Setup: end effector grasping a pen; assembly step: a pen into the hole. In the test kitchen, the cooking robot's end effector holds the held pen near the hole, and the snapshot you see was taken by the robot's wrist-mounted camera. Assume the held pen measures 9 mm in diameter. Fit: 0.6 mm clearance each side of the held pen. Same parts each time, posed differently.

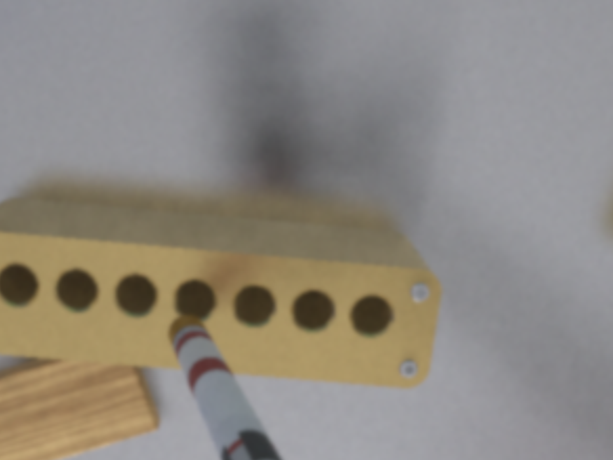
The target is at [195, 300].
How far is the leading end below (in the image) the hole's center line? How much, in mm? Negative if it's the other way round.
5
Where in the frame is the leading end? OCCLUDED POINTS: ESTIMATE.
[186, 332]

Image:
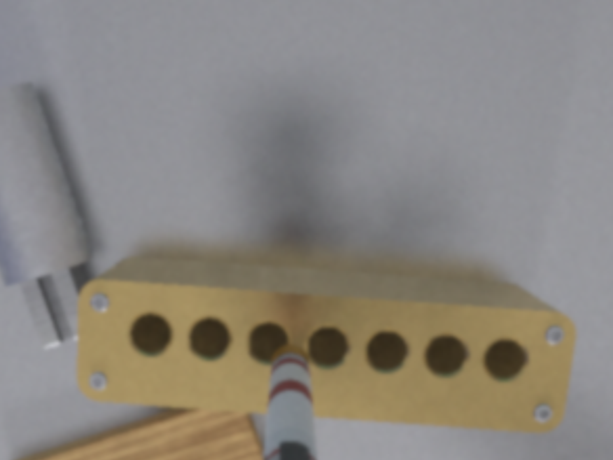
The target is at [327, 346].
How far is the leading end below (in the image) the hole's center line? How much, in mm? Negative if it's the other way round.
2
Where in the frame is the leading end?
[290, 362]

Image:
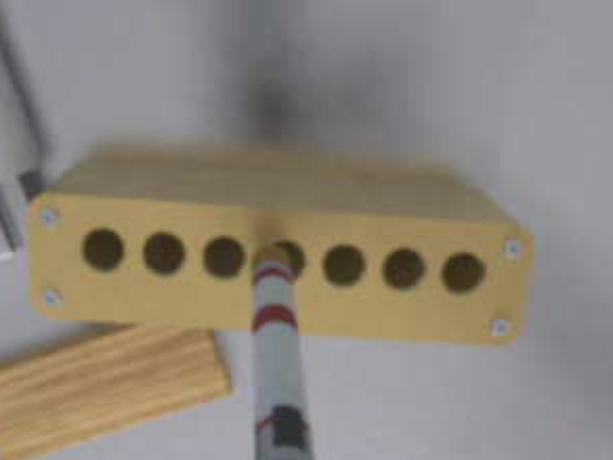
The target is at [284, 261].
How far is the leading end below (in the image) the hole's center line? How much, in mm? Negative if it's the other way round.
-2
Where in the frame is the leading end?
[270, 262]

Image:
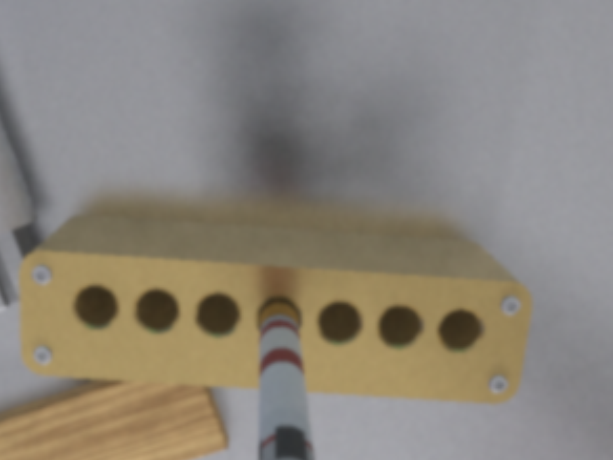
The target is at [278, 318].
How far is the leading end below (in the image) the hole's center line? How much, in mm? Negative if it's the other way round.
0
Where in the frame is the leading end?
[278, 320]
